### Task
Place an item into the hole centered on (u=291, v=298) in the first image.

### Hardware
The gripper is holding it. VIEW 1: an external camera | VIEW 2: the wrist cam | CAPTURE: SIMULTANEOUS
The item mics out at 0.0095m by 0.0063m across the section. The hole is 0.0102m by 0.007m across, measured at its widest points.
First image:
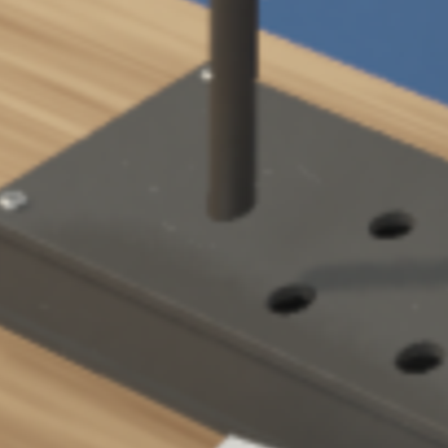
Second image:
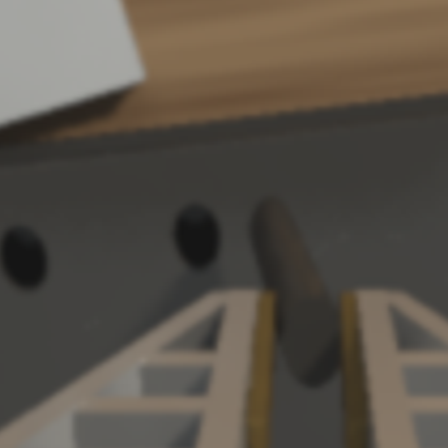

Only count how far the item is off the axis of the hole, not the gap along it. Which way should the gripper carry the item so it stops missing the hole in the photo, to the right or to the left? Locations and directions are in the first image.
It should carry it to the right.
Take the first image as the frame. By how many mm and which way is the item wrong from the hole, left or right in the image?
10.6 mm left
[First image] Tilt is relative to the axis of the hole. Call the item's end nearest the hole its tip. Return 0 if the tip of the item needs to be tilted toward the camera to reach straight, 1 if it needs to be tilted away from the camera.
0
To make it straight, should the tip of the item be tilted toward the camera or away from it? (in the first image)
The tip should be tilted 2° toward the camera.
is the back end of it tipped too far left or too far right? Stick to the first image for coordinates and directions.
left
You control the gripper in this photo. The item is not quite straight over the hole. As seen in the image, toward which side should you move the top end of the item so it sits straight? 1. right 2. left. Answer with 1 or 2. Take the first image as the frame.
1
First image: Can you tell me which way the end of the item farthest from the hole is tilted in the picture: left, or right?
Left
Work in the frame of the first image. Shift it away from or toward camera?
Toward
